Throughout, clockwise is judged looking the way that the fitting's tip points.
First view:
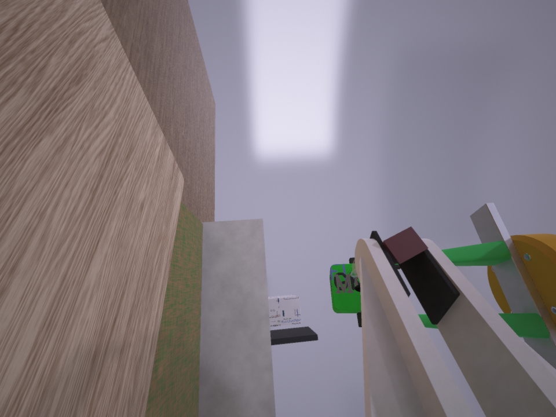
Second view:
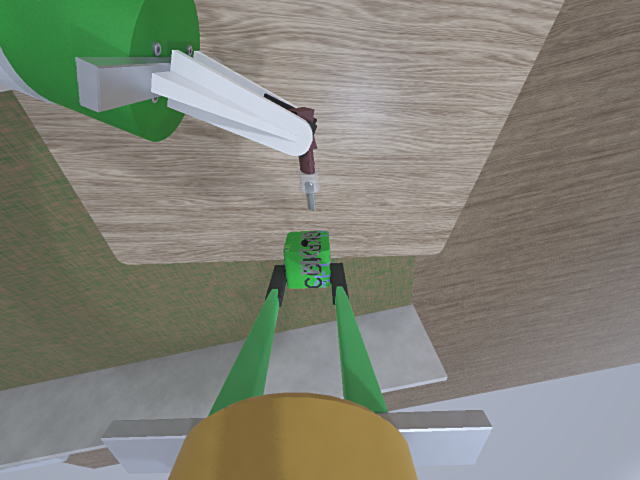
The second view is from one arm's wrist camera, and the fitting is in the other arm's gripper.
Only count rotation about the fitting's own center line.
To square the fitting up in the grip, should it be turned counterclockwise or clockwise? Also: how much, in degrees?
Clockwise, 26 degrees
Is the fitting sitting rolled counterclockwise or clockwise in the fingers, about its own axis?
Counterclockwise
